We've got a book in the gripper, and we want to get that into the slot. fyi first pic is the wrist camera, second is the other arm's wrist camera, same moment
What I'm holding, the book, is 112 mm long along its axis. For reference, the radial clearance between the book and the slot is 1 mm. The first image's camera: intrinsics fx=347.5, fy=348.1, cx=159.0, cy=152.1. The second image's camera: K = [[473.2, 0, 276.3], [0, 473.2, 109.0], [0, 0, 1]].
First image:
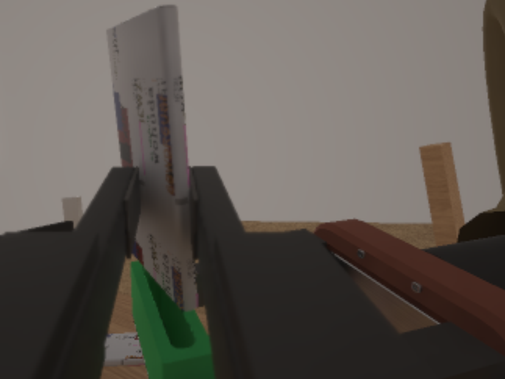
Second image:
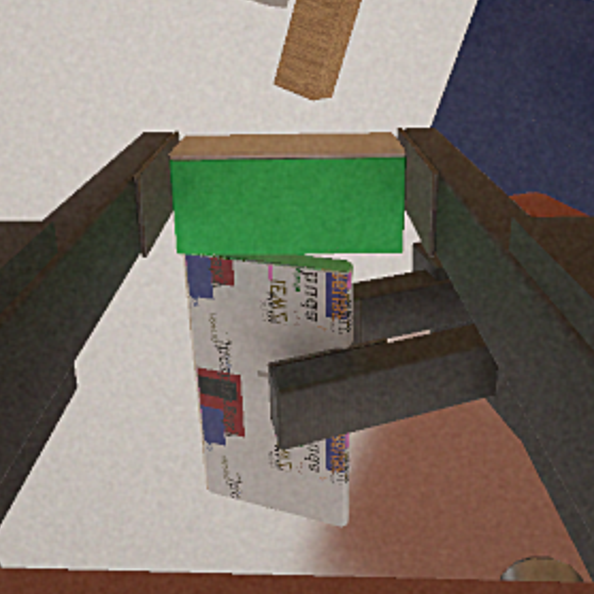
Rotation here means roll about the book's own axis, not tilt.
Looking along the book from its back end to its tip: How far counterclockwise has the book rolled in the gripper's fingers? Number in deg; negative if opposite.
28.1

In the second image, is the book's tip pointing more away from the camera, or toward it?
toward

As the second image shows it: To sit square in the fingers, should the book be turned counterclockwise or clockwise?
counterclockwise

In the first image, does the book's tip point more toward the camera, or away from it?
away

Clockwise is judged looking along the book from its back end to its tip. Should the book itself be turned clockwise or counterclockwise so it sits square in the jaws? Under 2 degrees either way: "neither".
clockwise

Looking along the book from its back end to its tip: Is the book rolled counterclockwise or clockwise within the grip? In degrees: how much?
28.1 degrees counterclockwise
